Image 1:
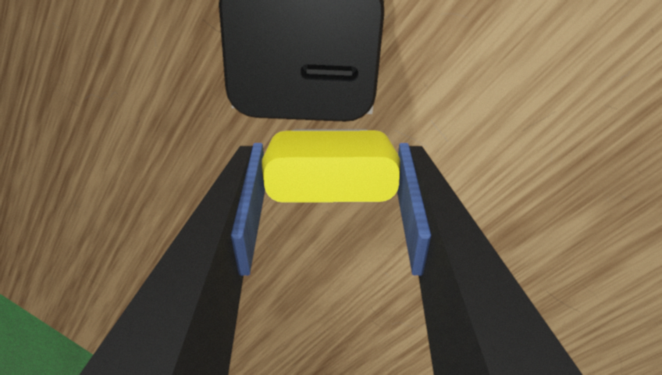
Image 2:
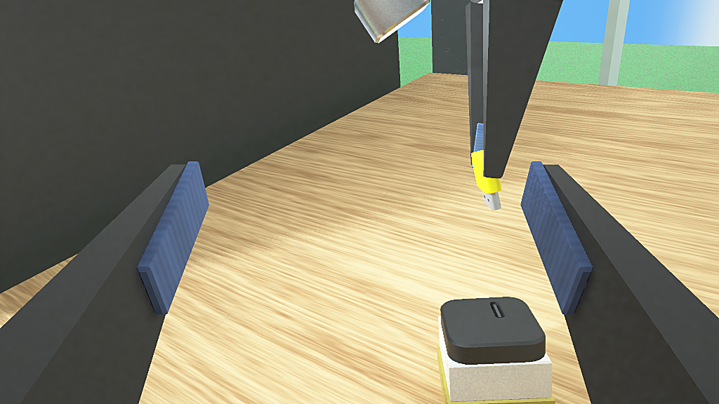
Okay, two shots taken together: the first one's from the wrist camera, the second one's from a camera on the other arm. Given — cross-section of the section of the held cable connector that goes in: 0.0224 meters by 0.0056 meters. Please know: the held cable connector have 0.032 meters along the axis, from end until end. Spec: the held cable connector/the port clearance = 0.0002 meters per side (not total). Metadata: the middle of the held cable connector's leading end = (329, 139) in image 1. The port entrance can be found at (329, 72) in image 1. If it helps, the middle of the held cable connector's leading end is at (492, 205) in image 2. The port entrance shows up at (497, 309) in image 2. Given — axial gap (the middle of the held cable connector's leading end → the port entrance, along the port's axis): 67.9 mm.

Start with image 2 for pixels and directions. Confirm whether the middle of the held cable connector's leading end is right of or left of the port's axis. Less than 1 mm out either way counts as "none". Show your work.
Leading end at (492, 205), port at (497, 309)
Gap along the axis ≈ 67.9 mm
Pushed straight in, it lands at (494, 309)
Its miss has a component of 2.8 px left
Scale that way ≈ 1.64 px/mm
Offset = 2.8 / 1.64 = 1.7 mm
Answer: Left
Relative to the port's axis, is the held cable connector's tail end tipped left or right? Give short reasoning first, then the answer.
Leading end at (492, 205)
30 mm back along its center line: (482, 157)
If it were straight, that would be at (492, 155)
The difference has a component of 9.4 px left
At about 1.77 px/mm, that's 9.4 / 1.77 = 5.3 mm
Its tail end leans asin(5.3 / 30) = 10° that way, so its leading end points right
Answer: Left
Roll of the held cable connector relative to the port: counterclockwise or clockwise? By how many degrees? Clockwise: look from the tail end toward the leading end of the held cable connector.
3° counterclockwise
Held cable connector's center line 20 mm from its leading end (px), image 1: (330, 162)
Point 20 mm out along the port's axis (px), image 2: (496, 280)
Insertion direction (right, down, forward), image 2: [0.08, 0.96, 0.26]
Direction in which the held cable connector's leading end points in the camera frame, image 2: [0.26, 0.94, 0.23]
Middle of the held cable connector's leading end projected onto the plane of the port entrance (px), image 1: (330, 68)
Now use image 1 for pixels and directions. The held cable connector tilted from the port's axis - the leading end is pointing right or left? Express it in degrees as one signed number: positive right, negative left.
-1
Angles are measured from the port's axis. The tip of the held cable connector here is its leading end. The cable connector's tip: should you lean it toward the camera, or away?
toward
